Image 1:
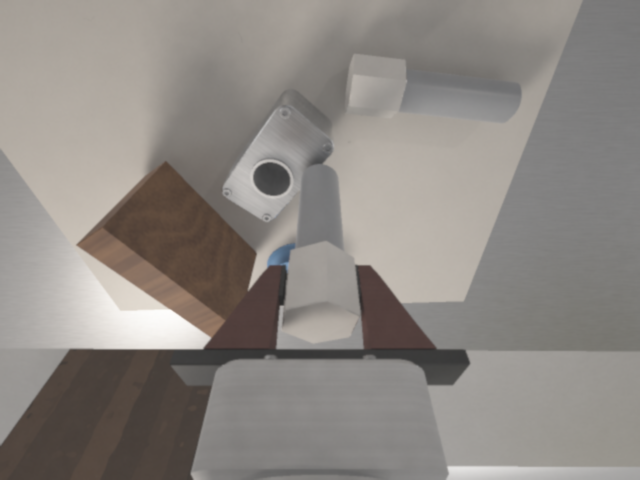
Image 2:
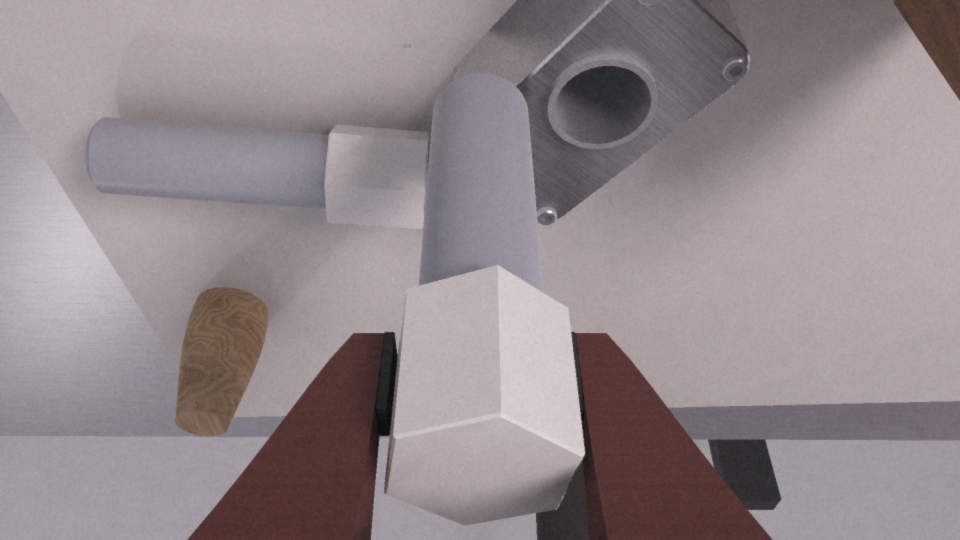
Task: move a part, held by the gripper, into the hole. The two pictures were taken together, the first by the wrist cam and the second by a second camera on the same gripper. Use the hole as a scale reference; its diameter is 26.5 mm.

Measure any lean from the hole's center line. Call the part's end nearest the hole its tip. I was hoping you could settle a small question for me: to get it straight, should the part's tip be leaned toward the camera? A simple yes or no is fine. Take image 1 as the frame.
No
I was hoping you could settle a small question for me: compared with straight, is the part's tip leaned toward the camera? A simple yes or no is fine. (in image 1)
Yes
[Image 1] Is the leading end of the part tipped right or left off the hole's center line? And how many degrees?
Left, 1°
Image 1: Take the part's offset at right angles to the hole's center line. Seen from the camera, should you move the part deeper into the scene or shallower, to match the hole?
Deeper
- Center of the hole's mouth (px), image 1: (271, 179)
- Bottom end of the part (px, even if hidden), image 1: (319, 179)
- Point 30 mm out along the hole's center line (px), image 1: (265, 202)
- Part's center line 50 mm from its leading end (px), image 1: (319, 226)
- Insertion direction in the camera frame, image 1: [0.00, -0.63, 0.78]
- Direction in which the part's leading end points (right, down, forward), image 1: [0.00, -0.70, 0.72]
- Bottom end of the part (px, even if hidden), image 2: (480, 112)
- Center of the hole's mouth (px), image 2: (602, 106)
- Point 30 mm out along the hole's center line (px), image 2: (615, 180)
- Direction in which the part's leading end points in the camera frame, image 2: [0.00, -0.70, 0.72]
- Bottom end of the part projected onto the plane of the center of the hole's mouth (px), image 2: (480, 109)
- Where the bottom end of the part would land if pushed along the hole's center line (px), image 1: (319, 178)
